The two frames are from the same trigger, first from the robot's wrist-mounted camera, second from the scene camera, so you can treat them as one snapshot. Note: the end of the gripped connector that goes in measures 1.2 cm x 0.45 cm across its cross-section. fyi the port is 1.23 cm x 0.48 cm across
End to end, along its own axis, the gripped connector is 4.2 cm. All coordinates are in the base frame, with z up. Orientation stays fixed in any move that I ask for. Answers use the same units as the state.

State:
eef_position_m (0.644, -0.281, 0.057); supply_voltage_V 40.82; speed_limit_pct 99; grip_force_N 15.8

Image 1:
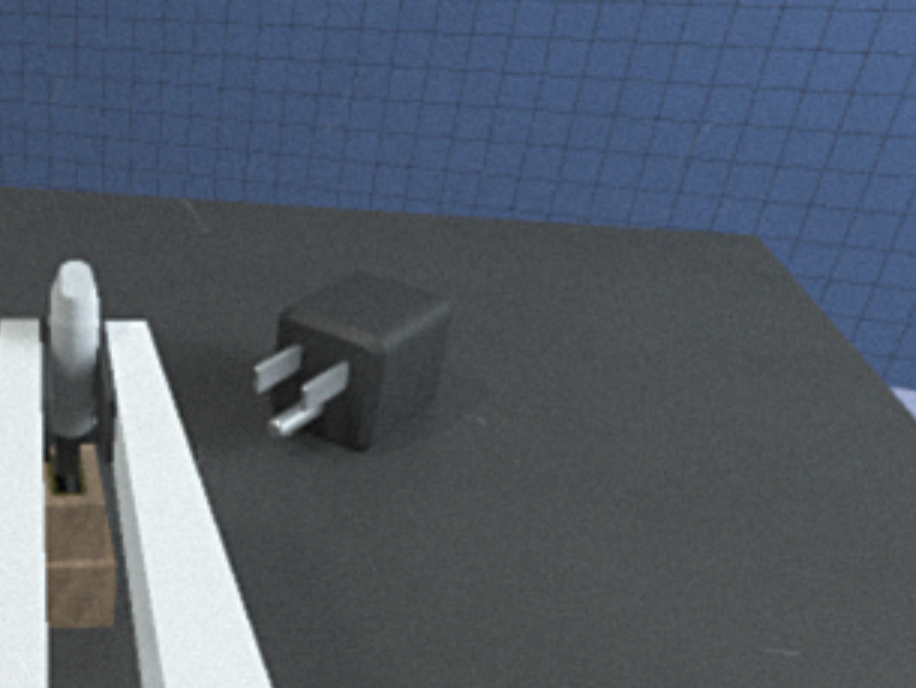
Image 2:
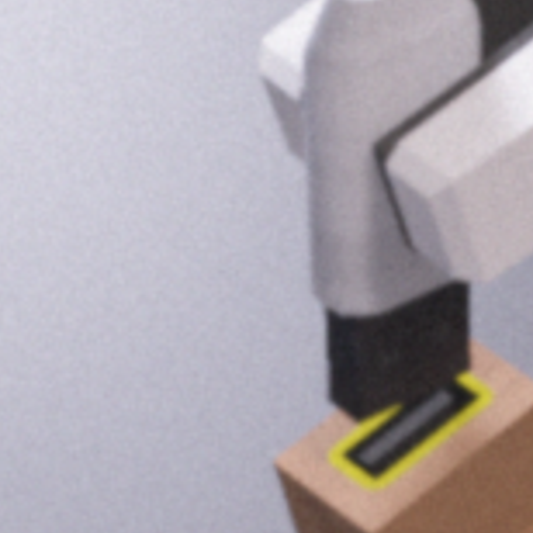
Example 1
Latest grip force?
15.8 N

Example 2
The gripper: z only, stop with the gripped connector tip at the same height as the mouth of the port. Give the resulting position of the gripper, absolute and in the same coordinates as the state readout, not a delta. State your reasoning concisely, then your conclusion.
Now at (0.644, -0.281, 0.057)
Move by (0.000, 0.000, -0.005)
x: 0.644 + 0.000 = 0.644
y: -0.281 + 0.000 = -0.281
z: 0.057 - 0.005 = 0.052
=> (0.644, -0.281, 0.052)
